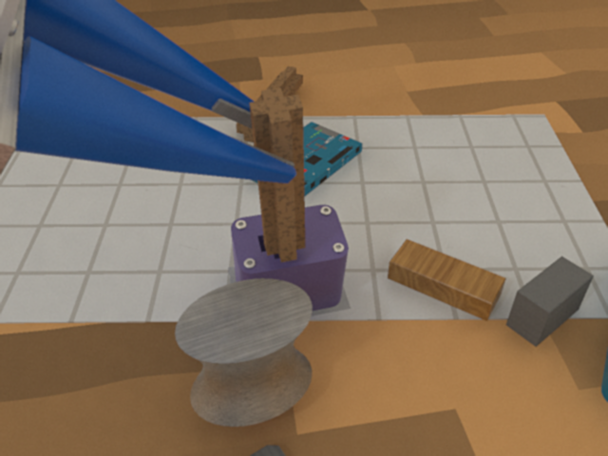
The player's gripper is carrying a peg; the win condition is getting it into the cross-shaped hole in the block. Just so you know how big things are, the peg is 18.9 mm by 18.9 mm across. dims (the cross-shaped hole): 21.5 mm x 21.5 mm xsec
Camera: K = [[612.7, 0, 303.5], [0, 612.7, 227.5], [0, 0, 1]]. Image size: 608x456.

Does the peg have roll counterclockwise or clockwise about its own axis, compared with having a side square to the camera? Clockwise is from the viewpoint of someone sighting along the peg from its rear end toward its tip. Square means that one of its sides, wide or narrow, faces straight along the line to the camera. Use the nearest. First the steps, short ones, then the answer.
Across its tip, its midline runs from (265,249) to (303,241)
Square to the camera, that would run from (265,246) to (304,244)
So it's rolled about 10° counterclockwise
Answer: Counterclockwise

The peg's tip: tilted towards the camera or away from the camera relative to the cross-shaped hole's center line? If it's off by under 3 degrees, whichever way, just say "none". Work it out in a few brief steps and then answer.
If it were straight, the peg would be seen about 37° from end-on
It's seen about 37° from end-on
Its rear end leans 37 - 37 = 0°
Answer: none

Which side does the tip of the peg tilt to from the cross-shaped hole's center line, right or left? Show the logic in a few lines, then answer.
Tip at (284,245)
50 mm back along its center line: (280,174)
If it were straight, that would be at (285,174)
The difference has a component of 5.4 px left
At about 2.37 px/mm, that's 5.4 / 2.37 = 2.3 mm
Its rear end leans asin(2.3 / 50) = 3° that way, so its tip points right
Answer: Right

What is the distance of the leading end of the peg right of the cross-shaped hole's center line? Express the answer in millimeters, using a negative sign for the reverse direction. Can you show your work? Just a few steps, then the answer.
Tip at (284,245), cross-shaped hole at (280,240)
Gap along the axis ≈ 5.9 mm
Pushed straight in, it lands at (284,252)
Its miss has a component of 4.3 px right
Scale that way ≈ 2.01 px/mm
Offset = 4.3 / 2.01 = 2.1 mm
Answer: 2.1

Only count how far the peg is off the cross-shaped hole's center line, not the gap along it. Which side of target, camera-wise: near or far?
Near.

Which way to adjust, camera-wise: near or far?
Far.

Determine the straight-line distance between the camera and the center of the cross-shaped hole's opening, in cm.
30.7 cm

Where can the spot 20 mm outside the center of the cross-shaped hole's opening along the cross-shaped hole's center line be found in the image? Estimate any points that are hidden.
(280,214)

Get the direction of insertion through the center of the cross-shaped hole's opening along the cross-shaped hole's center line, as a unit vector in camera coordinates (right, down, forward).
[-0.03, 0.62, 0.78]
